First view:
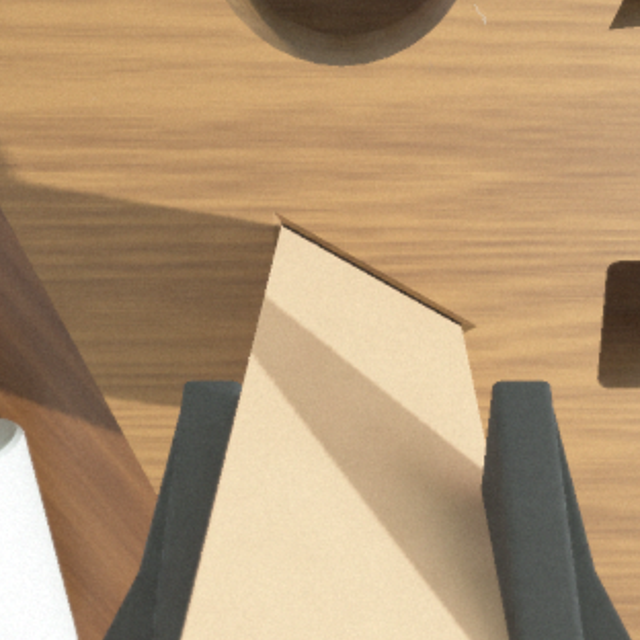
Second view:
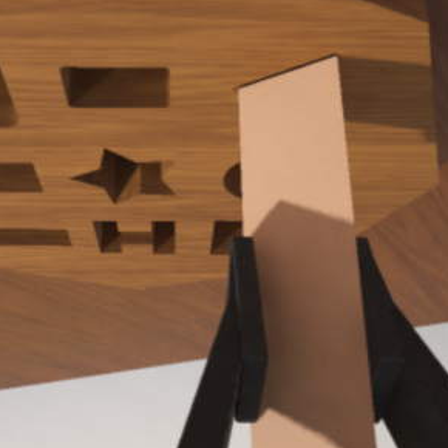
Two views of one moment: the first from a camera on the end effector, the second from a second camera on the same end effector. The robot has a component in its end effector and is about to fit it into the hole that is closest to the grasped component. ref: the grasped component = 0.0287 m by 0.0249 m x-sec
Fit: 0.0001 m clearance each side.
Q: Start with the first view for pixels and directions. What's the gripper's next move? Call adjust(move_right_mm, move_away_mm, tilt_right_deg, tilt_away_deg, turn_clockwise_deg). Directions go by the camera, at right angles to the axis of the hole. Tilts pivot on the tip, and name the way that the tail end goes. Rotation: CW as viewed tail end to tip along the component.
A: adjust(0.0, -0.1, 0, 0, 0)
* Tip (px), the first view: [343, 326]
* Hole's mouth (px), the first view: [343, 326]
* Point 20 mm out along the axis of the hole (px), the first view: [341, 377]
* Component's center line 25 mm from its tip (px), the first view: [340, 393]
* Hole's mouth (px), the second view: [296, 89]
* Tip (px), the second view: [296, 89]
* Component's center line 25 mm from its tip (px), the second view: [301, 165]
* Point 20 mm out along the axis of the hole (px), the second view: [300, 149]
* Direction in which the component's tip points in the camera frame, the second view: [0.01, -0.93, 0.36]
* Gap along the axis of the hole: 0.2 mm
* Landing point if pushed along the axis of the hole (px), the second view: [296, 89]
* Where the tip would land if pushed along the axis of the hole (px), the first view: [343, 326]
